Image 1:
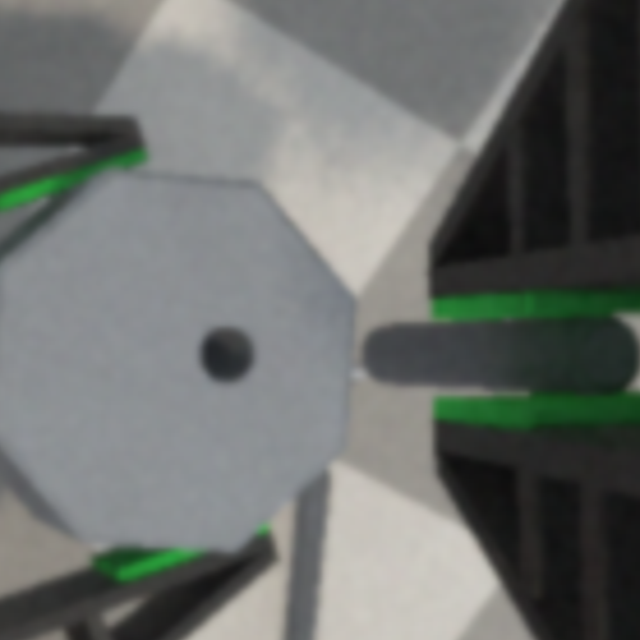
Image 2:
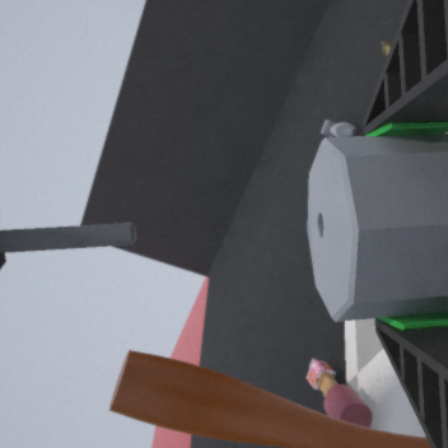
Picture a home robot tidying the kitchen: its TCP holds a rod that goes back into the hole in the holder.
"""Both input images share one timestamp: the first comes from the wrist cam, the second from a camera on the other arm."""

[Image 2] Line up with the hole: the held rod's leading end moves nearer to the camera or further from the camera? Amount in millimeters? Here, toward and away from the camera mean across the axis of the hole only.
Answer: 2 mm nearer

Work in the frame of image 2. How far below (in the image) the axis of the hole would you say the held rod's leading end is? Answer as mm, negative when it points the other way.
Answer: -1
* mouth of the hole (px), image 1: (227, 354)
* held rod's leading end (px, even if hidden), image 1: (387, 354)
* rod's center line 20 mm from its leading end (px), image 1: (475, 354)
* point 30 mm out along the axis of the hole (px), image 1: (311, 354)
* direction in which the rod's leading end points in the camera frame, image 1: [-0.17, 0.02, 0.99]
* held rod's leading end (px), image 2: (135, 233)
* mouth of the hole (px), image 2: (320, 225)
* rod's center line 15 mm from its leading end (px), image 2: (69, 237)
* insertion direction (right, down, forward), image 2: [0.99, -0.06, 0.15]
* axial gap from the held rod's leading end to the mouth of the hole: 45 mm
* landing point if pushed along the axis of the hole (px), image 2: (318, 222)
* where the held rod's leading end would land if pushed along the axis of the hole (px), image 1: (247, 353)

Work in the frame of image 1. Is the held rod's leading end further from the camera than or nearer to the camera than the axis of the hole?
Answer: further

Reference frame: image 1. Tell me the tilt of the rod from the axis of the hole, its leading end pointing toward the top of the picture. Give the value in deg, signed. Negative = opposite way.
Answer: 0

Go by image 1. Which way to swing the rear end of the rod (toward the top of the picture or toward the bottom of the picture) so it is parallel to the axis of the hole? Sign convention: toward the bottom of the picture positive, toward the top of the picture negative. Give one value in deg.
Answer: 0
